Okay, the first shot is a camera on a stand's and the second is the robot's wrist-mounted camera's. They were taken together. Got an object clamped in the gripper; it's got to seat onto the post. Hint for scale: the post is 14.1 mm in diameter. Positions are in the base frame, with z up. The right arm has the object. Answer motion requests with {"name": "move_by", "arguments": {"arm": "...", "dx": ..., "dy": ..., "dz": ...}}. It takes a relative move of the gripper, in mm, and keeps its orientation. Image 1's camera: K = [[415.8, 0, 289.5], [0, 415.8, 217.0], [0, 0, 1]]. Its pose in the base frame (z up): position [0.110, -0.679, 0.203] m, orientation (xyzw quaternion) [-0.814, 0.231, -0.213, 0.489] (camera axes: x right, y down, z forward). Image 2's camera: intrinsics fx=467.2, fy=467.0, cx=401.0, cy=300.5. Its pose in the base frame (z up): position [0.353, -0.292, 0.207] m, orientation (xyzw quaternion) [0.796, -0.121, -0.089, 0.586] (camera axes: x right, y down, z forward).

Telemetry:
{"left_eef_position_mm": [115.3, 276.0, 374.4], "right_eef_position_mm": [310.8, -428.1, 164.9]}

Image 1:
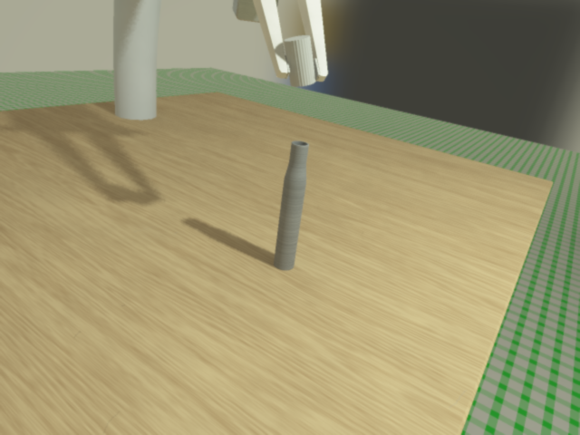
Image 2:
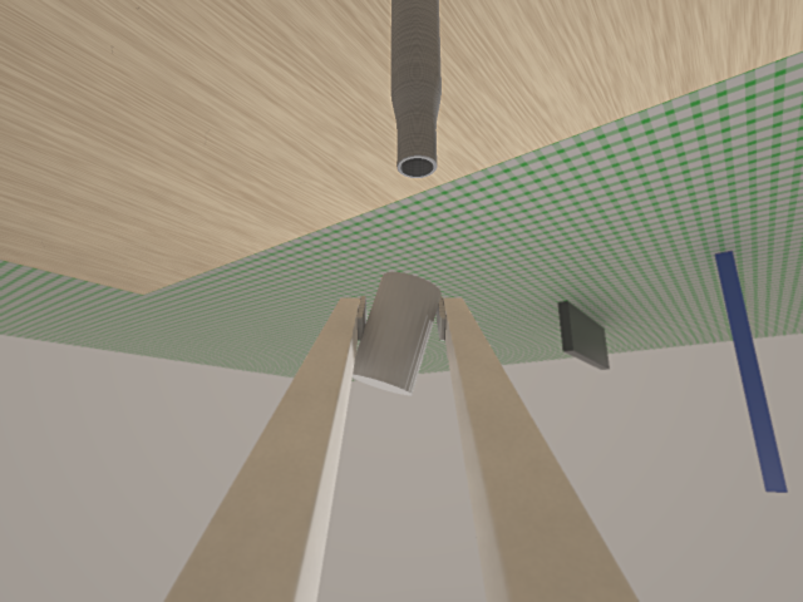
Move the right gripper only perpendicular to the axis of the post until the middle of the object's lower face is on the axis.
{"name": "move_by", "arguments": {"arm": "right", "dx": 0.6, "dy": -5.5, "dz": 0.0}}
